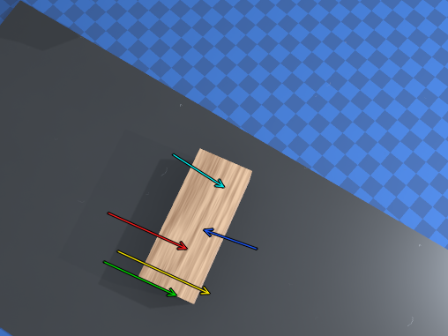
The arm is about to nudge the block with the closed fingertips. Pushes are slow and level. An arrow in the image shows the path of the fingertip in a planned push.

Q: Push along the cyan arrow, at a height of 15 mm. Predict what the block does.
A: It slides, and turns clockwise by about 30° (seen from above).
